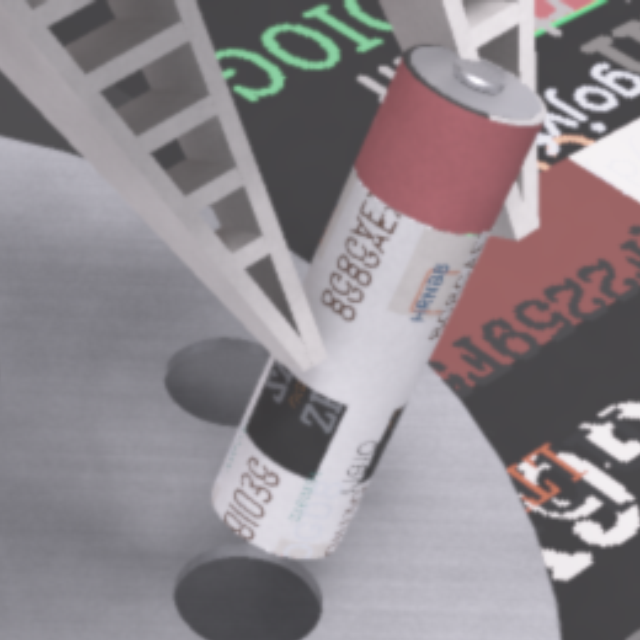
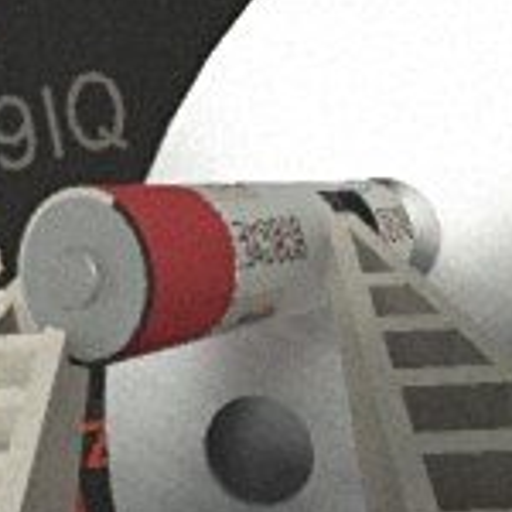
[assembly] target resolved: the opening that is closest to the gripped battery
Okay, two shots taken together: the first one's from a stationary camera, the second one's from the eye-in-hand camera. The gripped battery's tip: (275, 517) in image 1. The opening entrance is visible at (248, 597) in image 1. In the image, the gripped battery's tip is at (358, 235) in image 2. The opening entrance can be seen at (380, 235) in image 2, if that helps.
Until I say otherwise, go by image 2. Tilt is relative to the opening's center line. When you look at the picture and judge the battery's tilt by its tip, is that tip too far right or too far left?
The tip is too far right.
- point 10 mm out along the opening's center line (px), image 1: (255, 545)
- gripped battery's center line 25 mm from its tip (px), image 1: (346, 362)
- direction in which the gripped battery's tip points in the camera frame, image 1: [-0.34, 0.77, 0.55]
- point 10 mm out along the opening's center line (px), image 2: (374, 239)
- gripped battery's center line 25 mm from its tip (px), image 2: (279, 247)
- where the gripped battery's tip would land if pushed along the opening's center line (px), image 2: (370, 229)
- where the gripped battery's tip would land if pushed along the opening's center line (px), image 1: (263, 597)
